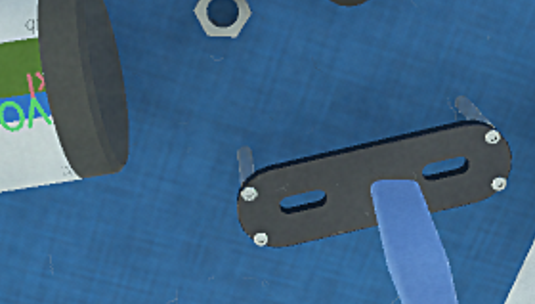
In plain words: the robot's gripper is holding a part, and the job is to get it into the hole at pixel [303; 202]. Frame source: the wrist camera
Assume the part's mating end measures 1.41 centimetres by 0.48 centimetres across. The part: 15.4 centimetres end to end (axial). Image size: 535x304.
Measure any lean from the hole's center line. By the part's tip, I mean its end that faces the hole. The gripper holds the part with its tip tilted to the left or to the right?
The tip is tilted to the right.
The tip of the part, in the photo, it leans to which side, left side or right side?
right
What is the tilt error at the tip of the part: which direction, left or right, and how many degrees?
Right, 4°
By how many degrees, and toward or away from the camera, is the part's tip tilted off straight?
6 degrees, away from the camera.
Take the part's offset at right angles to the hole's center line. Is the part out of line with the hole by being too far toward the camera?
Yes
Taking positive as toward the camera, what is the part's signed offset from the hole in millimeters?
+4 mm
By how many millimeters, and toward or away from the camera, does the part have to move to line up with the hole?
4 mm away from the camera.
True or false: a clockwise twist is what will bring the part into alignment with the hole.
False
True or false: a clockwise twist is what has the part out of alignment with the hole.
True
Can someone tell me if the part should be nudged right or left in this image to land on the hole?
It should be nudged left.
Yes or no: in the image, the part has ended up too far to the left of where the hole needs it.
No
